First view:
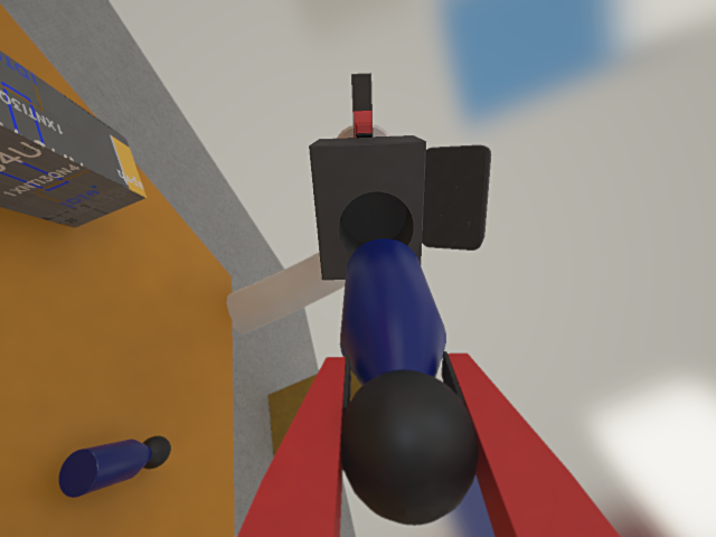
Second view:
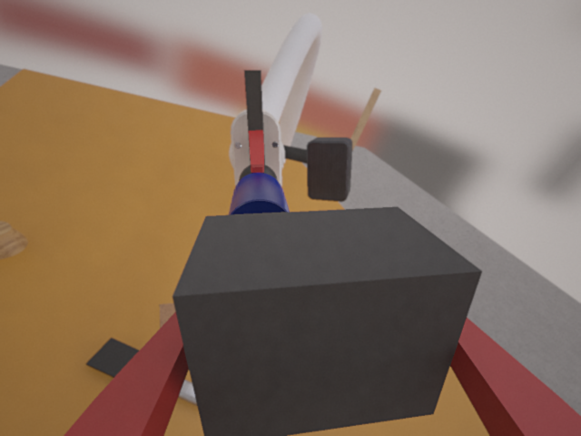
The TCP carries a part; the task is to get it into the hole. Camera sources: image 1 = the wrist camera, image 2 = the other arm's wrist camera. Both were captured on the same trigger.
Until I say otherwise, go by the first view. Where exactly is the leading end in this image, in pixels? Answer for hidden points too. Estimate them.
[383, 273]

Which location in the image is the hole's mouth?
[376, 229]

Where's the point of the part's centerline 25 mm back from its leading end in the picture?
[388, 308]

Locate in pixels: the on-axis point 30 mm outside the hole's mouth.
[379, 256]

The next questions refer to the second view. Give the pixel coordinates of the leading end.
[260, 231]

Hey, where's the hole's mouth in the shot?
[288, 267]

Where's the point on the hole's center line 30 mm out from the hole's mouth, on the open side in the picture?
[280, 228]

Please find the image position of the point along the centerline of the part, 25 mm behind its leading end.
[259, 208]

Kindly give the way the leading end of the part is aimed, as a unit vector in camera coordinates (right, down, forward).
[0.13, 0.41, -0.90]

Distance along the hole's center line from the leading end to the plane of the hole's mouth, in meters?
0.0252 m

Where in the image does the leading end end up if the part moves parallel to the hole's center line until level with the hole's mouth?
[261, 265]

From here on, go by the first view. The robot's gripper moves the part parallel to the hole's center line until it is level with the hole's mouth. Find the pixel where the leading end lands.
[379, 248]

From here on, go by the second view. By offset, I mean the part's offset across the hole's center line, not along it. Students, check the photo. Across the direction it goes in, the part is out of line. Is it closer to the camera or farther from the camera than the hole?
Closer

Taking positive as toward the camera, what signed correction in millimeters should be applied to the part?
-2.0 mm
